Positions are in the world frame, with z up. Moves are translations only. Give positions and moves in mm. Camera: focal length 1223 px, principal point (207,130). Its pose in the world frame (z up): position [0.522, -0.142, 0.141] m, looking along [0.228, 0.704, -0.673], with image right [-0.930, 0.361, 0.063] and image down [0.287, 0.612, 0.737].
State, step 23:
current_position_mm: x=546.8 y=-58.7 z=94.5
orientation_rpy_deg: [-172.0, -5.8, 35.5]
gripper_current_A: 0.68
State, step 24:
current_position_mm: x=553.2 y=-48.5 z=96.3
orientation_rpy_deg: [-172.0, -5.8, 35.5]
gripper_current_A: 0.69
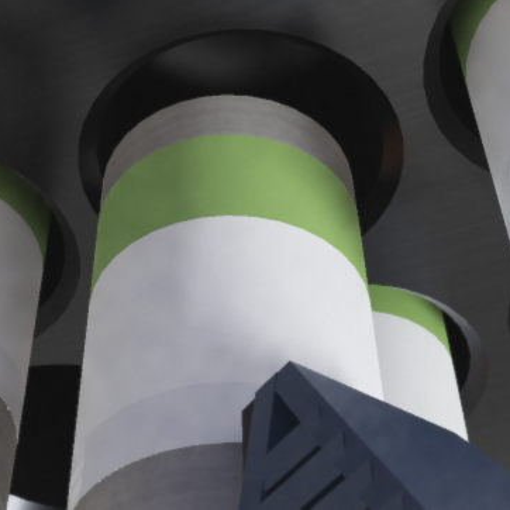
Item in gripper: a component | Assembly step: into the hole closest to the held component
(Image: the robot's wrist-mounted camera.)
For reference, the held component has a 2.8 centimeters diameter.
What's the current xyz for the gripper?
x=553.2 y=-48.5 z=96.3
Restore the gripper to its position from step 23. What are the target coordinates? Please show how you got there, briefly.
Now at x=553.2 y=-48.5 z=96.3
Move by x=-6.4 y=-10.2 z=-1.8
x: 553.2 - 6.4 = 546.8
y: -48.5 - 10.2 = -58.7
z: 96.3 - 1.8 = 94.5
Final answer: x=546.8 y=-58.7 z=94.5
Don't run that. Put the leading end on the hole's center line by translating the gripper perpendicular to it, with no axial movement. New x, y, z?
x=551.5 y=-48.6 z=96.3
